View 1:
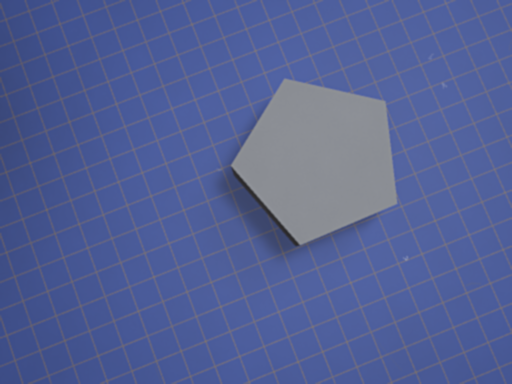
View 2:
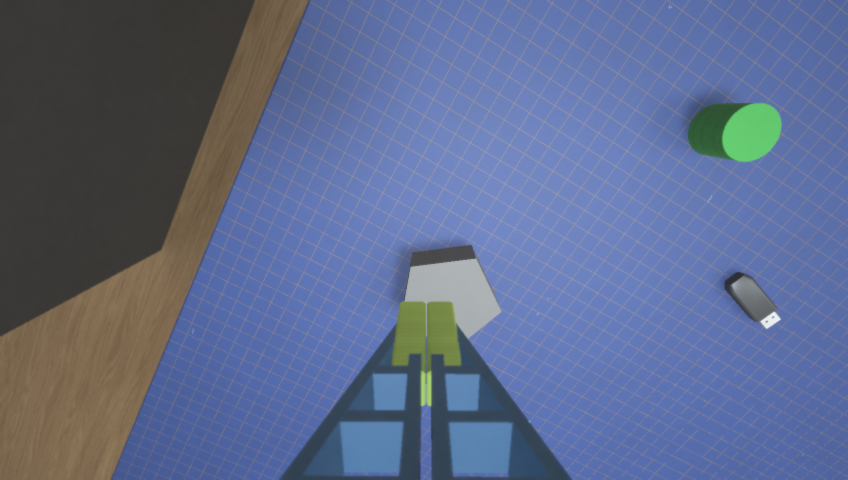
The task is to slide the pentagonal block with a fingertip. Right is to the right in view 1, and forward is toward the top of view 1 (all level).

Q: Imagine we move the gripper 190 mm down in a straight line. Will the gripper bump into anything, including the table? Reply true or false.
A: true
